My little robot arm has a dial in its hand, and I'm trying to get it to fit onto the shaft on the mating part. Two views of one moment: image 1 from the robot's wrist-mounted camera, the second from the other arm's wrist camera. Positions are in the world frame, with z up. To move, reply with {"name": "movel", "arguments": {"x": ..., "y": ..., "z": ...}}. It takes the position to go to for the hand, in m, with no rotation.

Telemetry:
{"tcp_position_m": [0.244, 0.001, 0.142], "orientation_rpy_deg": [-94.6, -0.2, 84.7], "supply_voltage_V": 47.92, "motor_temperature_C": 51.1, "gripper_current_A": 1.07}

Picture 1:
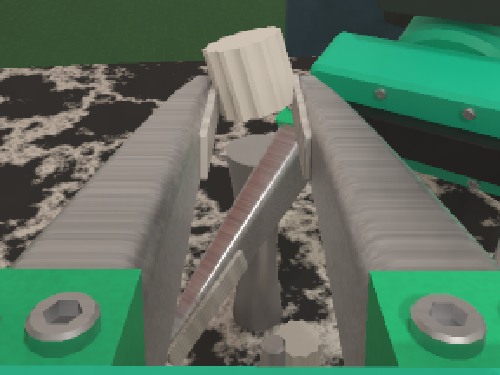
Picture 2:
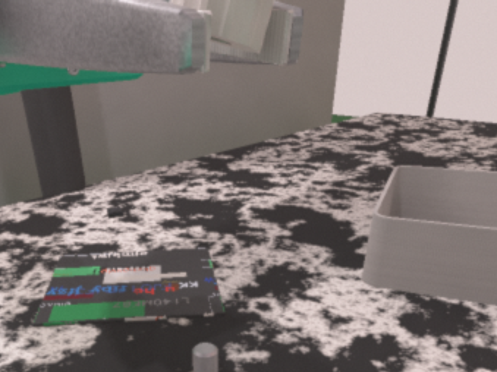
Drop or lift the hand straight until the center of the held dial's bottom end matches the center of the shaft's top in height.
{"name": "movel", "arguments": {"x": 0.244, "y": 0.001, "z": 0.073}}

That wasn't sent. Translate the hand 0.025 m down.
{"name": "movel", "arguments": {"x": 0.244, "y": 0.001, "z": 0.117}}
